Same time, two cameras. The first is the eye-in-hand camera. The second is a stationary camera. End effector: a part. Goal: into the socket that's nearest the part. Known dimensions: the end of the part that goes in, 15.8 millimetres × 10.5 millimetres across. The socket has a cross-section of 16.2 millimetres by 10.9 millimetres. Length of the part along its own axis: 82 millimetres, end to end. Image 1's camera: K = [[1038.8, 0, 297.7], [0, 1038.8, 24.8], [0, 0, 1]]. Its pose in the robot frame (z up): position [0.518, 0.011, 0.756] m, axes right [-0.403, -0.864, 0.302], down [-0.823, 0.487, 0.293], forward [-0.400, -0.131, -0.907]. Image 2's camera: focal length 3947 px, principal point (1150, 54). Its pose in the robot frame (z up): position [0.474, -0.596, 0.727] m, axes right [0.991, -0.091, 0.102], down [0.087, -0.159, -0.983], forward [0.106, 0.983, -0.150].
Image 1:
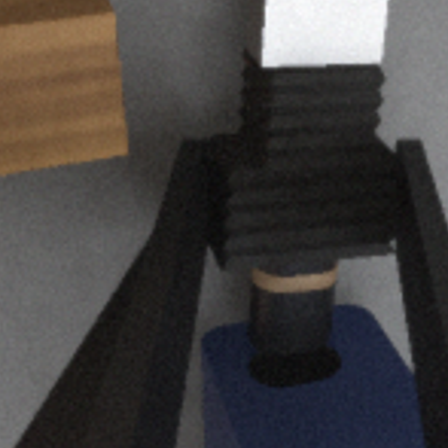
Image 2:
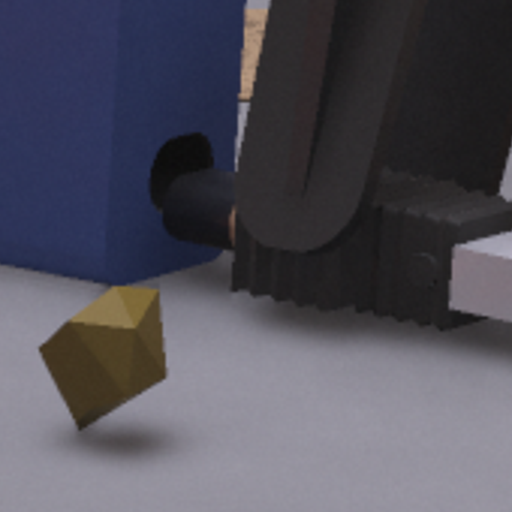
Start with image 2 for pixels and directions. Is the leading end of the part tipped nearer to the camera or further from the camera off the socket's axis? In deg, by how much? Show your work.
Leading end at (192, 203)
50 mm back along its center line: (462, 260)
If it were straight, that would be at (476, 255)
The difference has a component of 12.1 px nearer to the camera
At about 3.15 px/mm, that's 12.1 / 3.15 = 3.8 mm
Its back end leans asin(3.8 / 50) = 4° that way, so its leading end points further from the camera
So: Further, 4°
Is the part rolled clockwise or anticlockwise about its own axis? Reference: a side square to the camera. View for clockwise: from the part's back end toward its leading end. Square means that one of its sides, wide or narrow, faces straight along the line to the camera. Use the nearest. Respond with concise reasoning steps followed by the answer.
Across its leading end, its midline runs from (190, 234) to (194, 171)
Square to the camera, that would run from (185, 234) to (200, 171)
So it's rolled about 16° anticlockwise
So: Anticlockwise
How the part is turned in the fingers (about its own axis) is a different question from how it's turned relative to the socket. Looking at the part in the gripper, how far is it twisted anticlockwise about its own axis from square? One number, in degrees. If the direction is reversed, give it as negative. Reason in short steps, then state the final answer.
Across its leading end, its midline runs from (190, 234) to (194, 171)
Square in the fingers, that would run from (184, 234) to (201, 172)
So it's rolled about 19° anticlockwise
So: 19
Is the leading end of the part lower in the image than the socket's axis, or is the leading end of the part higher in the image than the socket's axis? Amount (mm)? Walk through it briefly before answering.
Leading end at (192, 203), socket at (181, 173)
Gap along the axis ≈ 2.5 mm
Pushed straight in, it lands at (179, 200)
Its miss has a component of 27.7 px toward the bottom of the picture
Scale that way ≈ 6.46 px/mm
Offset = 27.7 / 6.46 = 4.3 mm
So: Lower, 4.3 mm
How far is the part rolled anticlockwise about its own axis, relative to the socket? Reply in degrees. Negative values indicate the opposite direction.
1
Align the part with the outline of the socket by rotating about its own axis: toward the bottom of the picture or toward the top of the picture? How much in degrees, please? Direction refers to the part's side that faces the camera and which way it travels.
Up, 1°
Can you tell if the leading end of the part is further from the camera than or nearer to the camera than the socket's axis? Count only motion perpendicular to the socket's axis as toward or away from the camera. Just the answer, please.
Further
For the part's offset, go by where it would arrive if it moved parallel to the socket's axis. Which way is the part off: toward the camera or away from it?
Away from the camera, 0.9 mm.
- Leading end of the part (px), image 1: (288, 338)
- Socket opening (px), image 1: (294, 363)
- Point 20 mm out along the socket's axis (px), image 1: (295, 267)
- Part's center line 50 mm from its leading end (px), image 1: (310, 84)
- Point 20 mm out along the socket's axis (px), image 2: (293, 193)
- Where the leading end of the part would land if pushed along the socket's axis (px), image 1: (288, 349)
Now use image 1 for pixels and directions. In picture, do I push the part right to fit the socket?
Yes
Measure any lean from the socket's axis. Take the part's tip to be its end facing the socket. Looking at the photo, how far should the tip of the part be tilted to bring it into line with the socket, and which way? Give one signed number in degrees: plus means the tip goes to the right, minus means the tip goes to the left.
4°
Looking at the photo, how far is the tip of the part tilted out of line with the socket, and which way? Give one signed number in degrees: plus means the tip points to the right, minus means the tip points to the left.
-4°
